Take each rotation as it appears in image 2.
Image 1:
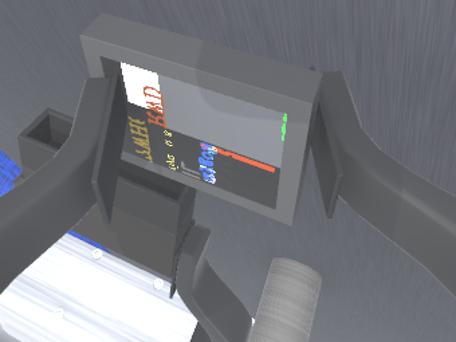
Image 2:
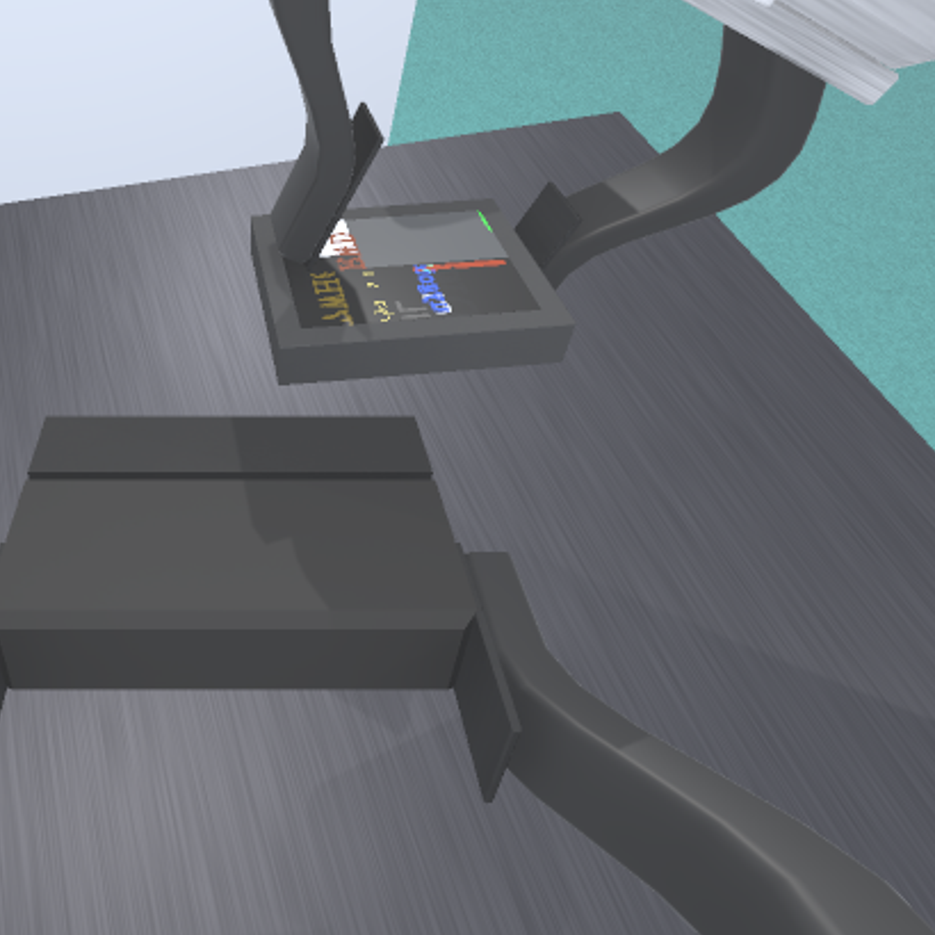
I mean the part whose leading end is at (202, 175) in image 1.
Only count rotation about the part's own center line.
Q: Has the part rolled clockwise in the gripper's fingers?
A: no

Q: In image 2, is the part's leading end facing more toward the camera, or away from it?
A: toward

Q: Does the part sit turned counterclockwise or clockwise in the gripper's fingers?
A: counterclockwise

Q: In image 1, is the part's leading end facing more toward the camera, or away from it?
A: away
